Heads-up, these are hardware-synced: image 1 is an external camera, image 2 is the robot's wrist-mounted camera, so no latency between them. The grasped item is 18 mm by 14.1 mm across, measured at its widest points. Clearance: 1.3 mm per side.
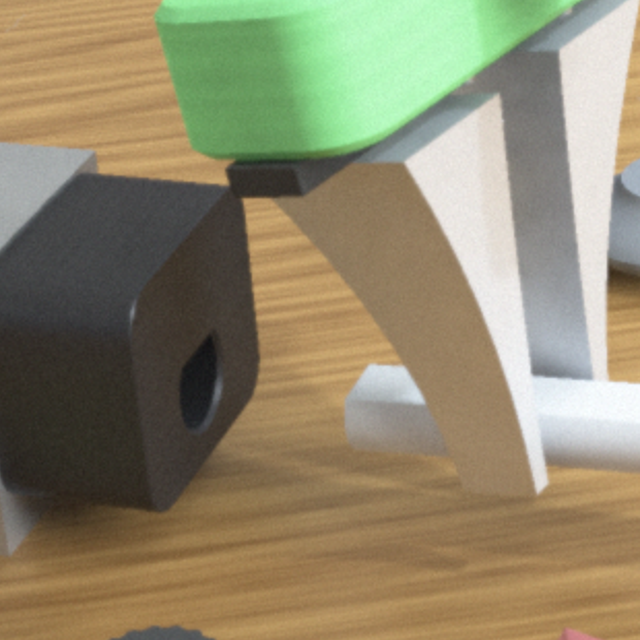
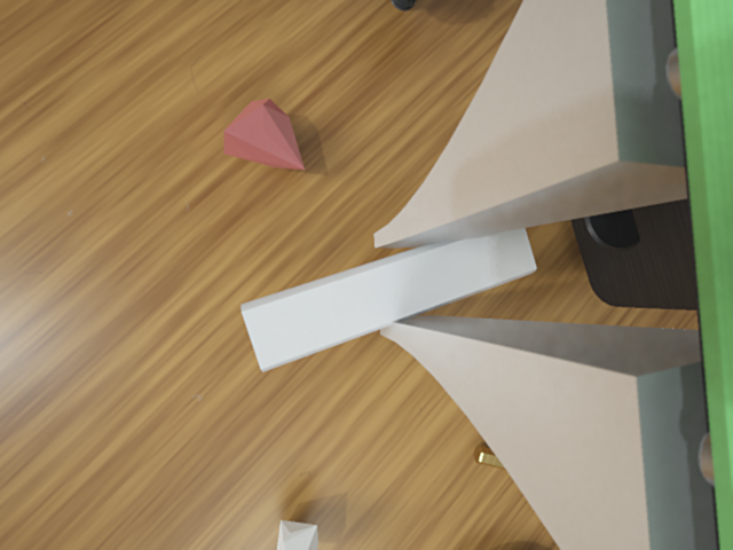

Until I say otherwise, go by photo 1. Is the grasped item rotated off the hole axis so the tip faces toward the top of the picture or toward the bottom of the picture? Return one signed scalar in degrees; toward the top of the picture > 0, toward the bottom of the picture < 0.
-1.8

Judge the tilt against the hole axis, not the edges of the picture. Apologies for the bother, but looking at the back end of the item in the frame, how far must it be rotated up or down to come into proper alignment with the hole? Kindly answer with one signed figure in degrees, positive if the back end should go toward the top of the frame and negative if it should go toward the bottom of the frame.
-1.8°

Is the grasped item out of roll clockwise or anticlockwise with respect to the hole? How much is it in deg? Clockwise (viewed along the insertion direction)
clockwise, 1.9 deg

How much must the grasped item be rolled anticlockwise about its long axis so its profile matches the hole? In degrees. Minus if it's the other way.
+1.9
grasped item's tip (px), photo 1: [359, 404]
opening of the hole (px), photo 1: [201, 379]
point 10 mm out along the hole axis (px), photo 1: [247, 385]
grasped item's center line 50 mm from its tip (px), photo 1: [606, 424]
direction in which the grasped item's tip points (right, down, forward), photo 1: [-0.94, -0.08, 0.32]
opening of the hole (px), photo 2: [612, 218]
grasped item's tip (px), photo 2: [518, 246]
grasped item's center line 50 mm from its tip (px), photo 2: [366, 298]
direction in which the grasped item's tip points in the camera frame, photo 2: [0.92, -0.30, 0.23]
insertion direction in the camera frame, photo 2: [0.93, -0.29, 0.20]
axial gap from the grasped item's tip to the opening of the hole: 33.9 mm
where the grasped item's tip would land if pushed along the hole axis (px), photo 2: [609, 216]
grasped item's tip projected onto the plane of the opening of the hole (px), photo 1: [201, 386]

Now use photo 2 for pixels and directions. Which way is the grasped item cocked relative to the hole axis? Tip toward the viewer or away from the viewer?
away
